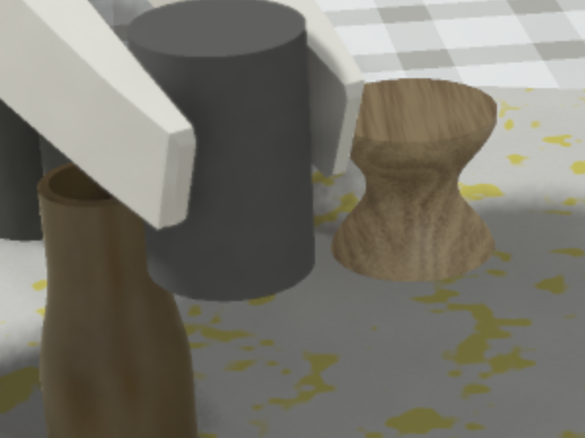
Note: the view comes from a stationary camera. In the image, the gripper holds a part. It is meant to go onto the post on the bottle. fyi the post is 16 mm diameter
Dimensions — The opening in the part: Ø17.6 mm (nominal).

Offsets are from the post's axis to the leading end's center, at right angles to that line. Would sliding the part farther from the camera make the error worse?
No
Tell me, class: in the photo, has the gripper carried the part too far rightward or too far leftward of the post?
It has carried it too far rightward.
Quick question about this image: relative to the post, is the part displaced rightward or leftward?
It's displaced rightward.
